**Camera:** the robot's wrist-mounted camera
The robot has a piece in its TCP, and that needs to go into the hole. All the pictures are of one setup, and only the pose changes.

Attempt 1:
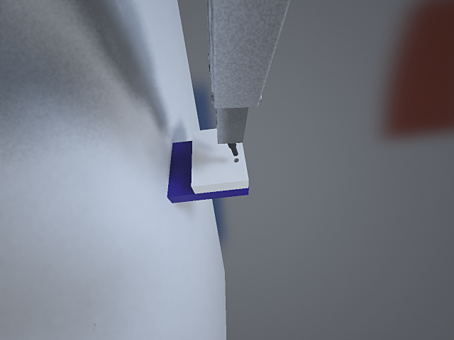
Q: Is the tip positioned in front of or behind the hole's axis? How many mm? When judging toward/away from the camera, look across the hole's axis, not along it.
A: 1.4 mm in front
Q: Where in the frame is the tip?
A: (235, 154)
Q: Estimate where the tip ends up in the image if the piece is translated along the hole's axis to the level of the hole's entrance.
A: (236, 161)

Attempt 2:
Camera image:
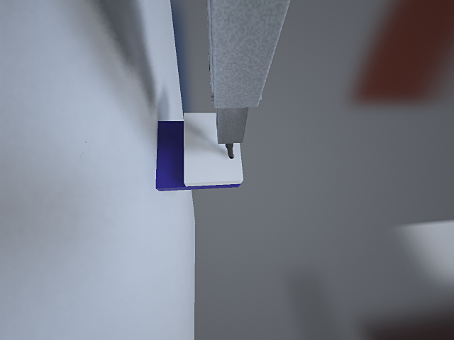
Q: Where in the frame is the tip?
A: (230, 154)
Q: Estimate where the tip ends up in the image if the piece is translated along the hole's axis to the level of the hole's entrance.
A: (230, 155)

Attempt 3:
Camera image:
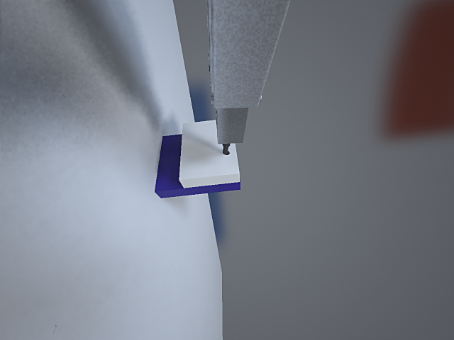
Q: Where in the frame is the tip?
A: (225, 152)
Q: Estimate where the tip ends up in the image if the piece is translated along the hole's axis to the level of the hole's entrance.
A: (225, 153)

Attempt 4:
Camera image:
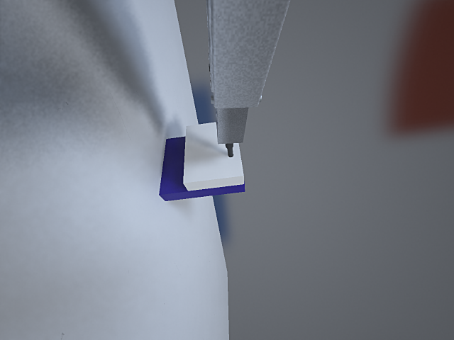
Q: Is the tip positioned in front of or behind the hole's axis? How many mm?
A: 0.0 mm
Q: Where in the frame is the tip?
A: (230, 154)
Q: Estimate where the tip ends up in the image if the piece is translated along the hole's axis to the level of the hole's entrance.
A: (230, 155)

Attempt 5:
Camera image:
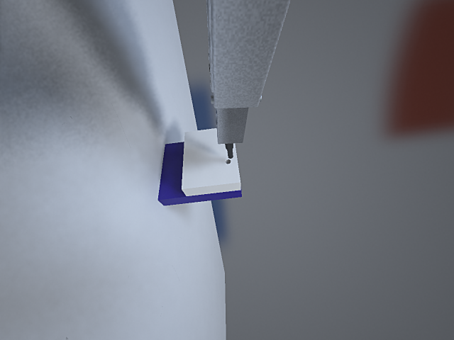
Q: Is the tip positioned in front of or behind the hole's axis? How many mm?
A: 0.0 mm
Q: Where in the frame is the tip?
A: (230, 156)
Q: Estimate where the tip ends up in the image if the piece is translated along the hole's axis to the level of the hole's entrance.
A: (231, 161)

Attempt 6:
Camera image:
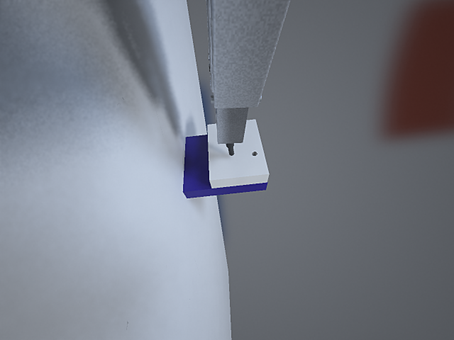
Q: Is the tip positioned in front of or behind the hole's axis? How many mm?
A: 3.4 mm in front
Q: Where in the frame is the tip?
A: (231, 153)
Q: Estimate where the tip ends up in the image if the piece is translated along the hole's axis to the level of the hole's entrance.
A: (231, 156)
